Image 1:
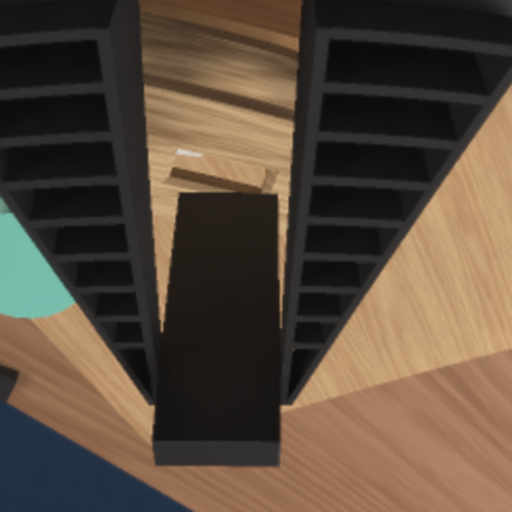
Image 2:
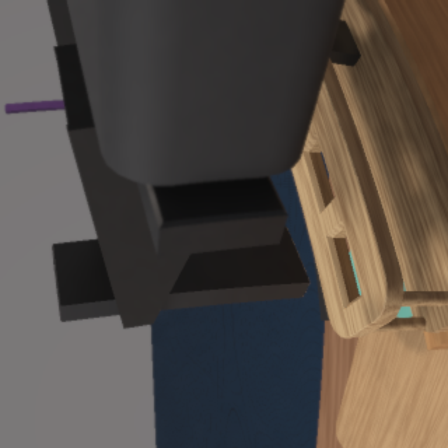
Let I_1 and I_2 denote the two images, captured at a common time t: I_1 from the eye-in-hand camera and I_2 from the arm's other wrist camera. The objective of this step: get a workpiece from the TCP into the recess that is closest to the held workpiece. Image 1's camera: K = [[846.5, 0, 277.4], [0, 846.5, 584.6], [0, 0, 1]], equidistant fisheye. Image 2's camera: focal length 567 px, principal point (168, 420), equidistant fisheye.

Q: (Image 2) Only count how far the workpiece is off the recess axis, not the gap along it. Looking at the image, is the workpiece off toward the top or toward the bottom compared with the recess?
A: It's off toward the top of the image.

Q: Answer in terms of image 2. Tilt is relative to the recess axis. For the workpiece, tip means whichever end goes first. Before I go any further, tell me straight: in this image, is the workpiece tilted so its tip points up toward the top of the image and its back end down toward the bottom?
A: Yes

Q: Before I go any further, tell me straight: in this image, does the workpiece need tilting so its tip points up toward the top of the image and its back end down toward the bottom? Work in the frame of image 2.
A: No

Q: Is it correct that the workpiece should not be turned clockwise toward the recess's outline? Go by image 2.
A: No

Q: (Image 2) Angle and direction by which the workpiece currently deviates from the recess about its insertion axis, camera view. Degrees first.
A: 16° counterclockwise

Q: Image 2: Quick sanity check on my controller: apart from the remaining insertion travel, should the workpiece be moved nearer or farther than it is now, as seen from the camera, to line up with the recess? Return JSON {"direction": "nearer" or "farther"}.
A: {"direction": "farther"}

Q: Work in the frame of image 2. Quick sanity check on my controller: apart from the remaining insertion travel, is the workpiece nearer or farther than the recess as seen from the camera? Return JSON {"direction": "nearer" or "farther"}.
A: {"direction": "nearer"}
